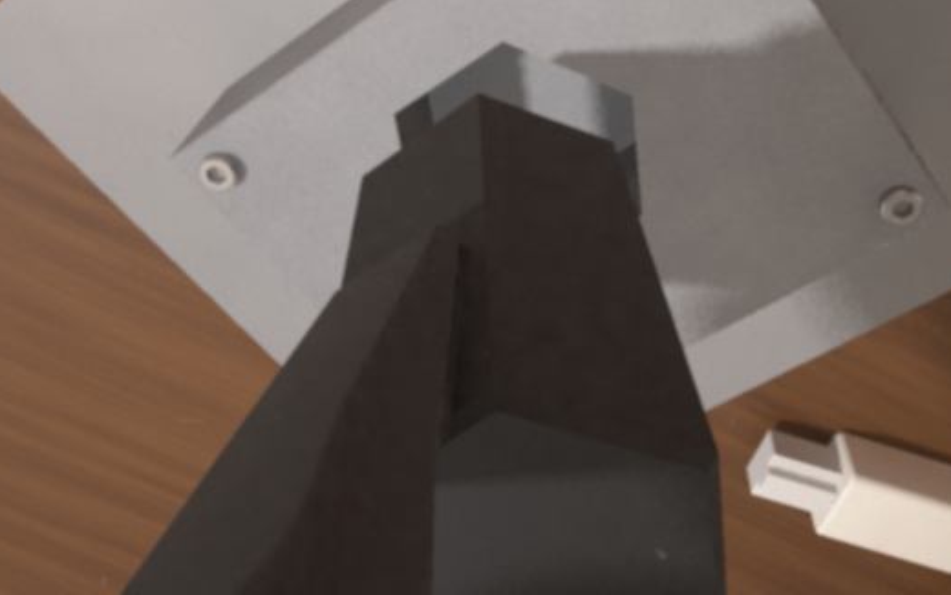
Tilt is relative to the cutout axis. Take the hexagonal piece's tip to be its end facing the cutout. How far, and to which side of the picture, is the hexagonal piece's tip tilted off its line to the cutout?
7° to the left
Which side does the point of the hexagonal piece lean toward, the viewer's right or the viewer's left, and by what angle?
The viewer's left, 7°
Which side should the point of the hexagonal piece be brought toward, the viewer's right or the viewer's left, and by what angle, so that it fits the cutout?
The viewer's right, 7°
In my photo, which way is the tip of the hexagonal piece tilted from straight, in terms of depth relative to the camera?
Away from the camera
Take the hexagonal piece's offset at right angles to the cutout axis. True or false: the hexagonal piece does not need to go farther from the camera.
True
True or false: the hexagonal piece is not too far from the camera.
False
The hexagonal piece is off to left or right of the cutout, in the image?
Left
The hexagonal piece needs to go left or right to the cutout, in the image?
Right
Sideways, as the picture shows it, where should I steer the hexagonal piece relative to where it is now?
Further right
